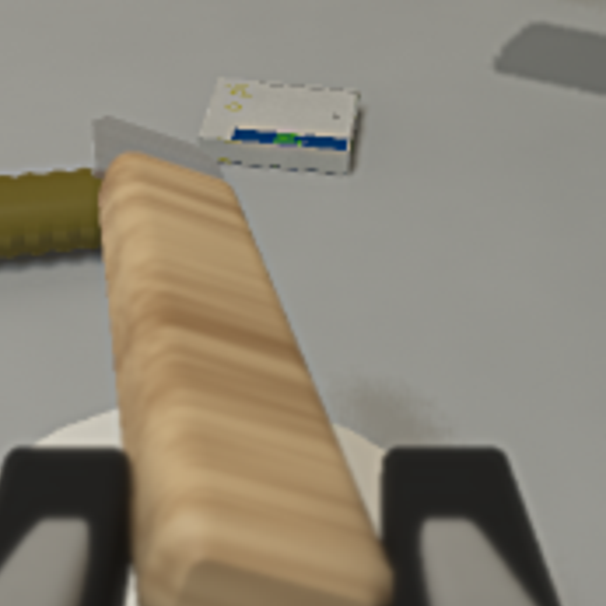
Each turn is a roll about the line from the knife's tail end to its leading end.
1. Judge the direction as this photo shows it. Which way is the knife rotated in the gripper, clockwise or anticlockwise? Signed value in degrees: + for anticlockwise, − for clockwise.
-21
